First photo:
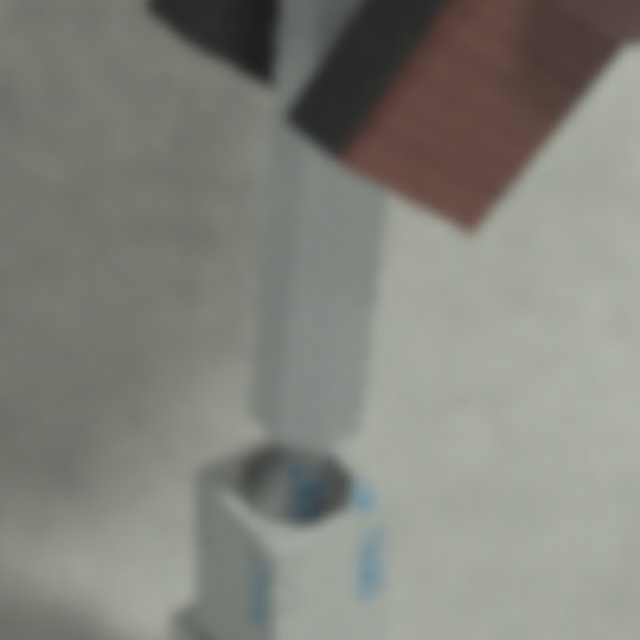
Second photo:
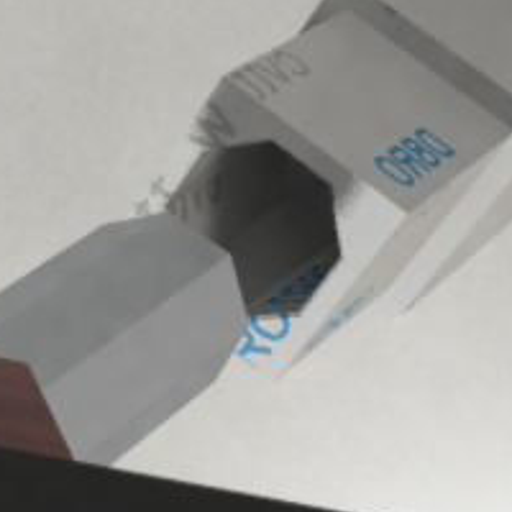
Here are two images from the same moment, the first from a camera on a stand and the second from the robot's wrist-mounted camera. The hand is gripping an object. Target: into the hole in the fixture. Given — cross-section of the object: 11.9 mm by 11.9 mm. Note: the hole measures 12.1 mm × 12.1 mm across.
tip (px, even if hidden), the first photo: (306, 411)
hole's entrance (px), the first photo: (295, 484)
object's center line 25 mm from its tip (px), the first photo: (322, 242)
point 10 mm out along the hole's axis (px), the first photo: (297, 417)
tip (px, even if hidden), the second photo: (164, 299)
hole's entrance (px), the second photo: (249, 232)
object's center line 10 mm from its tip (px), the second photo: (90, 352)
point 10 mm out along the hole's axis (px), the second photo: (189, 272)
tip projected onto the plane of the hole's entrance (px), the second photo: (236, 249)
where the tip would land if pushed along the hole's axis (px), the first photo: (303, 492)

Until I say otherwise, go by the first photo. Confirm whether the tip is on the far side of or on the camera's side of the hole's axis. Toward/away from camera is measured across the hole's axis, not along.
camera's side

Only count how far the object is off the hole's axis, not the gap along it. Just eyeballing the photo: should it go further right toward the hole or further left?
It should go further left.

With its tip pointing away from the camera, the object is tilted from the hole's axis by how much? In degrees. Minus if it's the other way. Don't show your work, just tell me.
3.9

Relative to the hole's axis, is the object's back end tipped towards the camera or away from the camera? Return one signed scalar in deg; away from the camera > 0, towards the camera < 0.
-3.9
